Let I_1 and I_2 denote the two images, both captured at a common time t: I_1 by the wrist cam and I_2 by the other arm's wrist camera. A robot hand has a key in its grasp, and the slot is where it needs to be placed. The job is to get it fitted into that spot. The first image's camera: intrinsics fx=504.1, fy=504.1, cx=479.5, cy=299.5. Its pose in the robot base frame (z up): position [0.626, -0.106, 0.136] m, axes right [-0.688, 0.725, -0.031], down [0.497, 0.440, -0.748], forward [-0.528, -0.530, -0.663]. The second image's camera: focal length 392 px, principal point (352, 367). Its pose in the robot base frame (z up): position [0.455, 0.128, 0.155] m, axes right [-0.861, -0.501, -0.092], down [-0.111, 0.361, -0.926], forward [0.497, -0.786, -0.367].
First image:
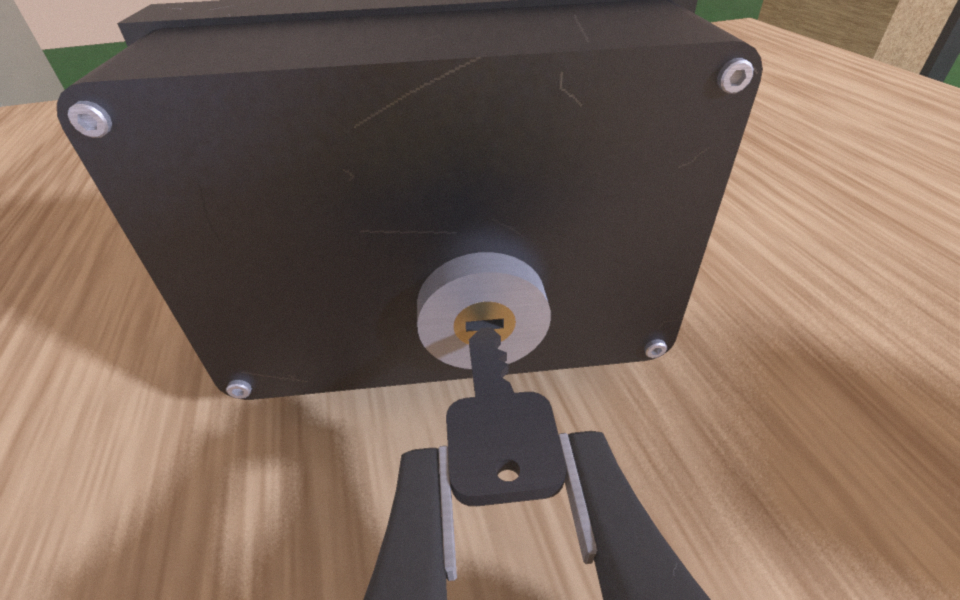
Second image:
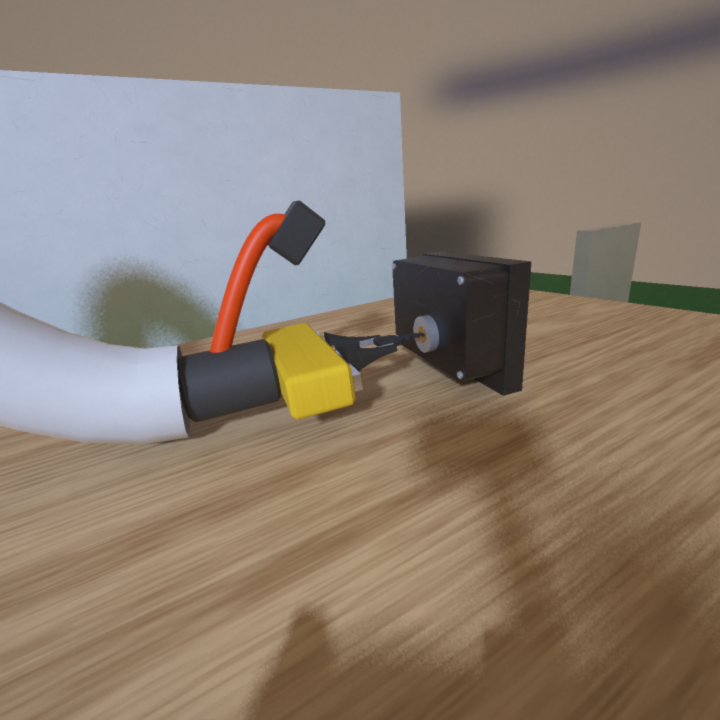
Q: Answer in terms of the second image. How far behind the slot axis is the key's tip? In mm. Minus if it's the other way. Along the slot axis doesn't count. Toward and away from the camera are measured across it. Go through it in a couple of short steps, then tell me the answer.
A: The second image: tip at (419, 334), slot at (422, 334)
The first image: tip at (485, 331), slot at (484, 324)
Let g be the gap along the axis, d the offset away from the second image's camera, and s the offset downward in the second image
s ≈ -0.1 mm
In the second image it looks 2.1 mm out along the axis: 0.89 g + 0.45 d = 2.1
In the first image it looks 0.0 mm across the axis (right is positive): -0.97 d + 0.25 s = 0.0
Solving: g = 2.4 mm, d = 0.0 mm
So: 0.0
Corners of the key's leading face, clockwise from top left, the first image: (480, 328), (491, 327), (491, 335), (480, 336)
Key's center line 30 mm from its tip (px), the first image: (504, 453)
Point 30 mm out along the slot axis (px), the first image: (502, 441)
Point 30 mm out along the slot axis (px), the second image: (388, 341)
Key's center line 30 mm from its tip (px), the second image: (385, 341)
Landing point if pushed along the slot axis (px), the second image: (422, 334)
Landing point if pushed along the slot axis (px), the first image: (484, 324)
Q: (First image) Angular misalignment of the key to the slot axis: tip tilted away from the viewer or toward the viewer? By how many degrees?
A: 0 degrees
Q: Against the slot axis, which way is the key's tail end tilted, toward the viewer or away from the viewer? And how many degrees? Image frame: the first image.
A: 0 degrees
